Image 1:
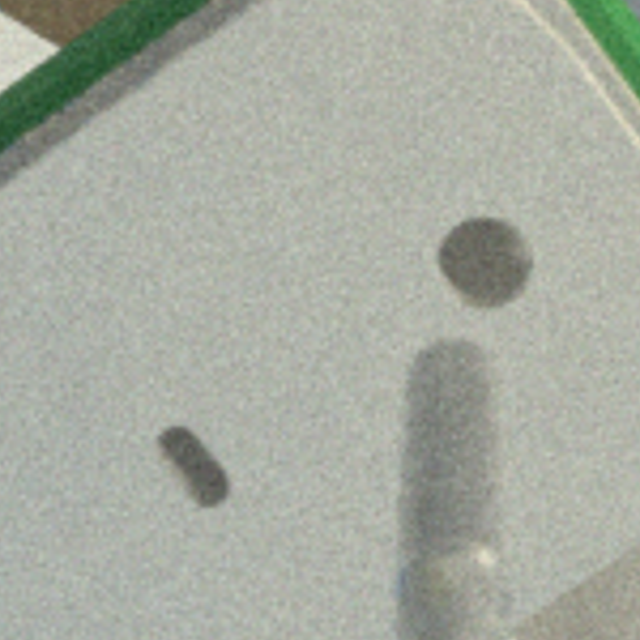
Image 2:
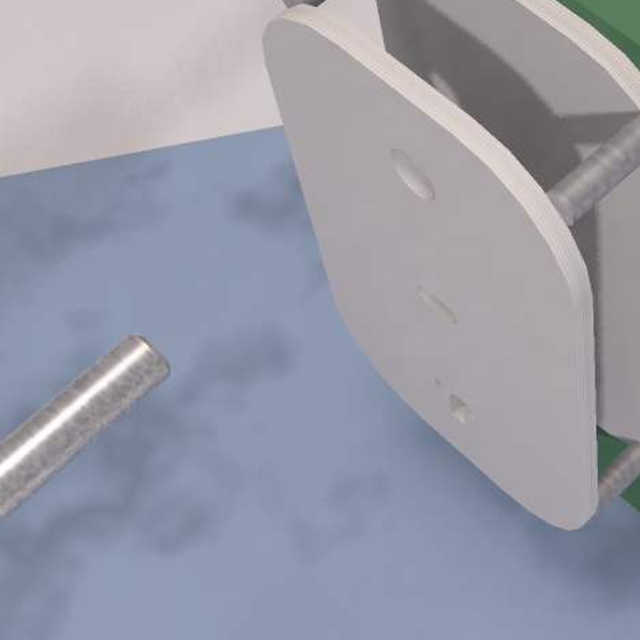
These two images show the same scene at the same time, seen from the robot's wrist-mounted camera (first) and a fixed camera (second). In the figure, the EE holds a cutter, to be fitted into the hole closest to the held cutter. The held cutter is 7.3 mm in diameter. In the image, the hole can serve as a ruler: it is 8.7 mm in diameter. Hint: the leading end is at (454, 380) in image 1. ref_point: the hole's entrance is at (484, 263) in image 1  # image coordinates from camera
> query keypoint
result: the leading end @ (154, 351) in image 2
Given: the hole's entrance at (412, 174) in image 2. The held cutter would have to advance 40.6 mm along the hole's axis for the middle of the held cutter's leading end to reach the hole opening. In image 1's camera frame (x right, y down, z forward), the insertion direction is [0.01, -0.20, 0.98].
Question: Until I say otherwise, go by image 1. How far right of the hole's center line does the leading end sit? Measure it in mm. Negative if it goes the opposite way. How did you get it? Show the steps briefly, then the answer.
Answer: Leading end at (454, 380), hole at (484, 263)
Gap along the axis ≈ 40.6 mm
Pushed straight in, it lands at (459, 229)
Its miss has a component of 25.7 px left
Scale that way ≈ 11.16 px/mm
Offset = 25.7 / 11.16 = 2.3 mm
Final answer: -2.3
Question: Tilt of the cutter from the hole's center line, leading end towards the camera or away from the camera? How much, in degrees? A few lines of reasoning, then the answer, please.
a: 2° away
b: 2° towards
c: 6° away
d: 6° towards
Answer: If it were straight, the cutter would be seen about 19° from end-on
It's seen about 21° from end-on
Its rear end leans 21 - 19 = 2° away from the camera, so its leading end points towards the camera
Final answer: b
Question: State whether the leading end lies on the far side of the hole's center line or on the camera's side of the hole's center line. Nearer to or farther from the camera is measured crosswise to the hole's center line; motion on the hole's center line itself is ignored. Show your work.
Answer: Image 1: leading end at (454, 380), hole at (484, 263)
Image 2: leading end at (154, 351), hole at (412, 174)
Let g be the gap along the axis, d the offset away from image 1's camera, and s the offset to the right in image 1
s ≈ -2.3 mm
In image 1 it looks 8.8 mm out along the axis: 0.29 g + 0.96 d + 0.01 s = 8.8
In image 2 it looks 38.9 mm out along the axis: 0.94 g + 0.03 d - 0.34 s = 38.9
Solving: g = 40.6 mm, d = -3.1 mm
Final answer: camera's side
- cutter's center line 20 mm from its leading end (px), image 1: (454, 487)
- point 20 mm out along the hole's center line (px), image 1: (484, 333)
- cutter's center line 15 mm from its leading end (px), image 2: (59, 432)
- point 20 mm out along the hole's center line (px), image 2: (299, 267)
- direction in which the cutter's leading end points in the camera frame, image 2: [0.67, -0.65, 0.37]
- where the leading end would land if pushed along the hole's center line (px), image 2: (393, 159)
